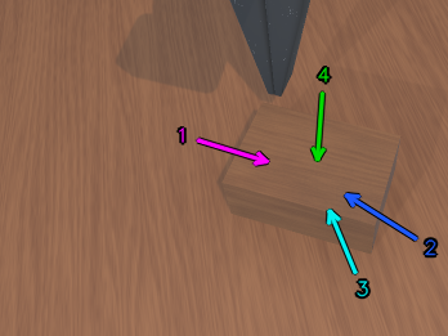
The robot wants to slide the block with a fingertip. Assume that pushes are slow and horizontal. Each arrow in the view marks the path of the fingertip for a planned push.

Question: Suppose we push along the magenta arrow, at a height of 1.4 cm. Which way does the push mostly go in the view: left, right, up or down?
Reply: right

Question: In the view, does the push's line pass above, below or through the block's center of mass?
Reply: Through it

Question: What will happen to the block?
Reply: It slides along with almost no turn.
